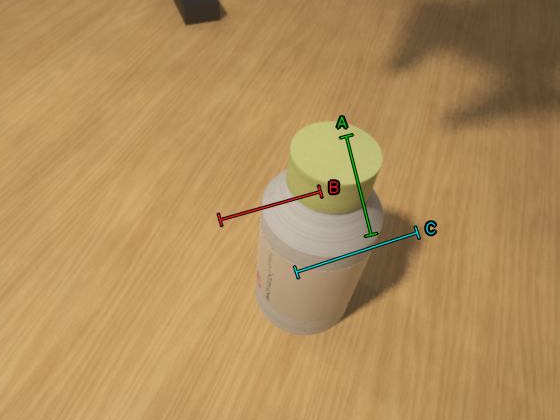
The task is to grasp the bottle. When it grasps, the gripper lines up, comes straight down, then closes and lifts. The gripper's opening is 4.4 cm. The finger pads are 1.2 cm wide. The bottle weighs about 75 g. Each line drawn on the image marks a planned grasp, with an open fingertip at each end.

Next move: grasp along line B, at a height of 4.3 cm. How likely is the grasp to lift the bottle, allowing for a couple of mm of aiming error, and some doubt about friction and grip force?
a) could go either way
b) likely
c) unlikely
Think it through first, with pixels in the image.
Open fingertips: (220, 219) and (320, 191)
Way in: a finger hits the bottle at (336, 164).
Answer: c
